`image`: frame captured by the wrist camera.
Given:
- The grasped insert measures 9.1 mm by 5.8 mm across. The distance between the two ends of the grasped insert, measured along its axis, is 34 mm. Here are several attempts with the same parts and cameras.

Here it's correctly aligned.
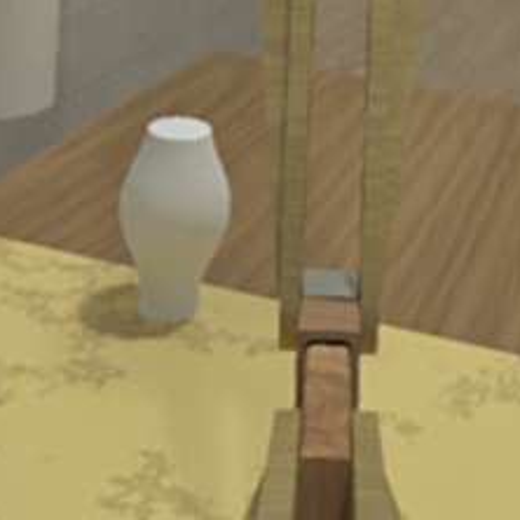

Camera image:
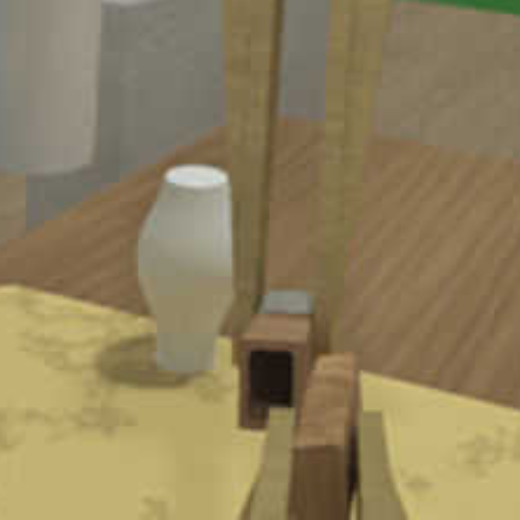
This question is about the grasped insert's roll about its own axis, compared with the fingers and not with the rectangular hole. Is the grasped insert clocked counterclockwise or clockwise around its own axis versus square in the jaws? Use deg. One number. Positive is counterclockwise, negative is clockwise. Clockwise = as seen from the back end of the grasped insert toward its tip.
7
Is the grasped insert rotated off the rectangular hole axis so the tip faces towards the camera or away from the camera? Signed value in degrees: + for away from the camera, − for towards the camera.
0
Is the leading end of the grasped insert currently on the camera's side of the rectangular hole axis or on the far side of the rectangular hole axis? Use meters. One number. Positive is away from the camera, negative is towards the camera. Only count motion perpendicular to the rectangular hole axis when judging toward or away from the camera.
-0.003
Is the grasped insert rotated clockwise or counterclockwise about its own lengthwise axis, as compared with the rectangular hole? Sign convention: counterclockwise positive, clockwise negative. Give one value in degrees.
7
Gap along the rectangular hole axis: 0.002 m

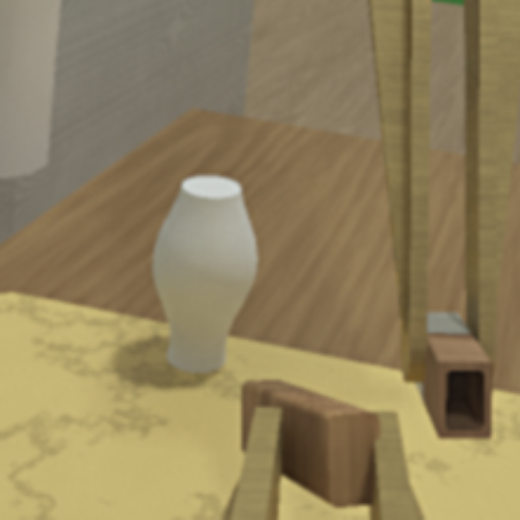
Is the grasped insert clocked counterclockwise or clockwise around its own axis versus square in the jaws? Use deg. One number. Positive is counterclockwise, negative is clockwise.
3
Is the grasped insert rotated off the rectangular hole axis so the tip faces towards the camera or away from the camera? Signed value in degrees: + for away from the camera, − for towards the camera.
6
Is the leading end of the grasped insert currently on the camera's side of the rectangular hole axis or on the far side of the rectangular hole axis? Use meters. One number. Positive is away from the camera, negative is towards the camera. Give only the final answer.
-0.017
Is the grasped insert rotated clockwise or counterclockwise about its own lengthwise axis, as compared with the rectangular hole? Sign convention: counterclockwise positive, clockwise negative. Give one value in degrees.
0
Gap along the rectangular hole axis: 0.028 m

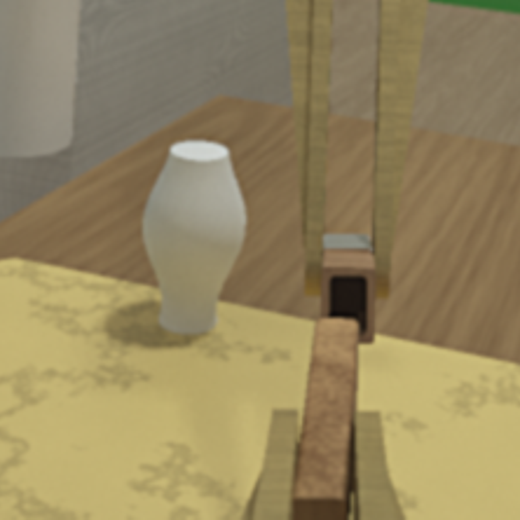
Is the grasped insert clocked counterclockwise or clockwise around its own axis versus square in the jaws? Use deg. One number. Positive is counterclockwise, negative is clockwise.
2
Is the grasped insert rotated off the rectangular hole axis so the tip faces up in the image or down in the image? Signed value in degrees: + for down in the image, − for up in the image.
-17
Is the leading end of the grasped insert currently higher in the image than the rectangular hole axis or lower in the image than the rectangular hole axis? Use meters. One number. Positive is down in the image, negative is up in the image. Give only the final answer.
-0.001
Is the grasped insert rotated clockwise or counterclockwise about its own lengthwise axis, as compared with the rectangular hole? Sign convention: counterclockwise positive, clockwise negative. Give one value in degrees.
1
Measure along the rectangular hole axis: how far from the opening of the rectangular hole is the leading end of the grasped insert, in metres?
Unclear from nearly end-on: about 0.025 to 0.045 m. A look from the side would settle it.

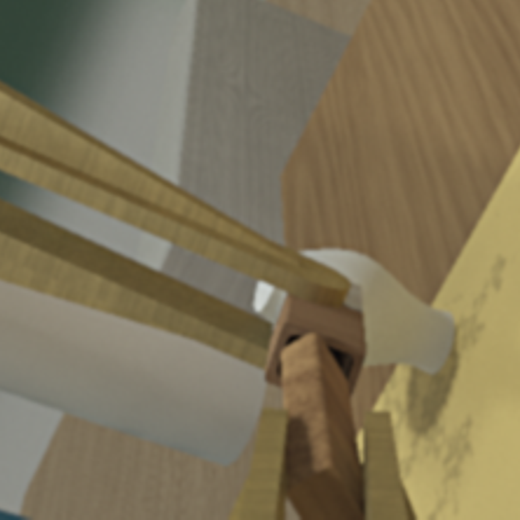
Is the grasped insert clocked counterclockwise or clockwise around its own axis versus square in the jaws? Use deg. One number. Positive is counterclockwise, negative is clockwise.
32
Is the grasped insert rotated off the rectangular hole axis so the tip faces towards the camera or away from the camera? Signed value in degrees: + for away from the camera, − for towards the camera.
-5
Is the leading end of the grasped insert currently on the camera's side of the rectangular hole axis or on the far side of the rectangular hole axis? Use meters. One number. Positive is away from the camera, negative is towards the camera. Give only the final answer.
0.000
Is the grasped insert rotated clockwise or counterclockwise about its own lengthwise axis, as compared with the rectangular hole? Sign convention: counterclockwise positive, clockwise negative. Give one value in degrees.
-40
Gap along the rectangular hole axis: 0.002 m

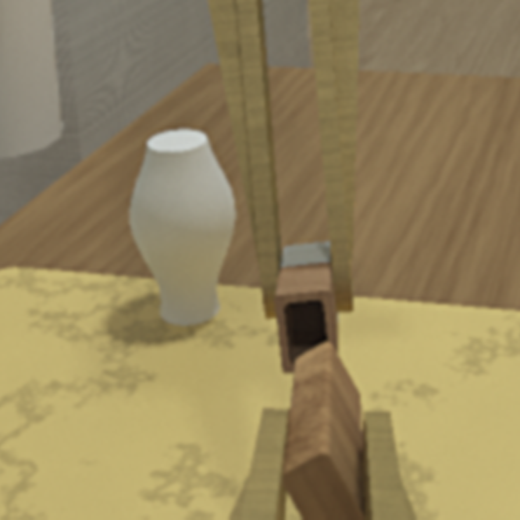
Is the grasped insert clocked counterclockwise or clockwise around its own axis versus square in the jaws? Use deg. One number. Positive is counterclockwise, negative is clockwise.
31
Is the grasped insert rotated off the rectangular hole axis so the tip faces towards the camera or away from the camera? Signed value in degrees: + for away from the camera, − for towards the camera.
0
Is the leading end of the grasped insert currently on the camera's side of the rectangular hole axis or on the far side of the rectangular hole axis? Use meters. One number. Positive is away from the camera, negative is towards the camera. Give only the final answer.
-0.001
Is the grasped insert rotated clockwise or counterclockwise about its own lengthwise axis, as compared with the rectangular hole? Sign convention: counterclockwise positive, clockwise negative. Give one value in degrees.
23
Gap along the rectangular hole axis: 0.021 m

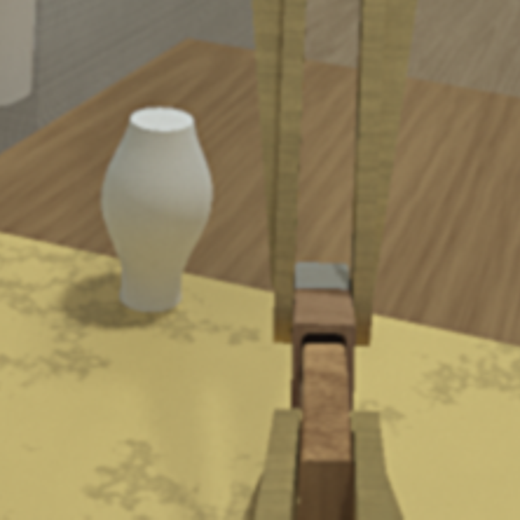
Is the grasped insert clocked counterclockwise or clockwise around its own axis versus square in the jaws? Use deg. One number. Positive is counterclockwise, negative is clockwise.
0
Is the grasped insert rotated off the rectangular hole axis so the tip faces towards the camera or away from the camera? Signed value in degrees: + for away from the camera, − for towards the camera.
0
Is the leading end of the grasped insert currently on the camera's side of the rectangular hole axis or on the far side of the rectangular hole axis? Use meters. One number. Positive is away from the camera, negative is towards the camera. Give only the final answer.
0.000
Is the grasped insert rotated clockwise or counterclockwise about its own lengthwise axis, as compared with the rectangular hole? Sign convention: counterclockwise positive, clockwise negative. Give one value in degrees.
0
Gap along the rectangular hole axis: 0.004 m

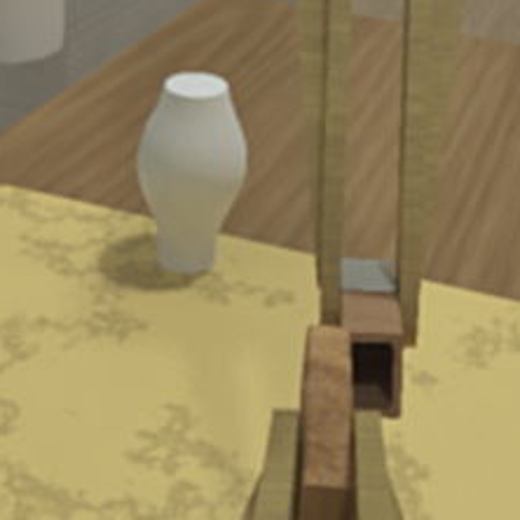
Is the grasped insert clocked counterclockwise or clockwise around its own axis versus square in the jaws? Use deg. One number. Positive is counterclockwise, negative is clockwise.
-5
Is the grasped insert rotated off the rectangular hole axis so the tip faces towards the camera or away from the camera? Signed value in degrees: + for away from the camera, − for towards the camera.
-5
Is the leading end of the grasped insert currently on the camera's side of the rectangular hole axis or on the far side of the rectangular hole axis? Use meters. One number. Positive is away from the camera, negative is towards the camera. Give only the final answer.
-0.004
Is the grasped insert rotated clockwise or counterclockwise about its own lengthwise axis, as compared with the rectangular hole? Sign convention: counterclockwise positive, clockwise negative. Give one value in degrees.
-5
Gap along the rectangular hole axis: 0.004 m
